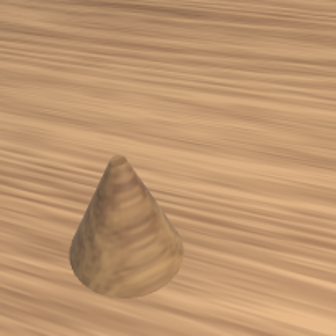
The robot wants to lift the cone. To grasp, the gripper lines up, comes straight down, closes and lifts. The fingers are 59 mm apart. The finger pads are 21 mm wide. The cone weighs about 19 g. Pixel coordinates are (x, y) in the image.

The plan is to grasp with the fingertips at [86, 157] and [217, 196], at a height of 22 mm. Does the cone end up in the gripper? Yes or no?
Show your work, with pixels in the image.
Way in: clear.
The fingers overlap it by 5 mm from their tips.
They meet a corner or a slope.
That's too steep for friction to hold.
Answer: No
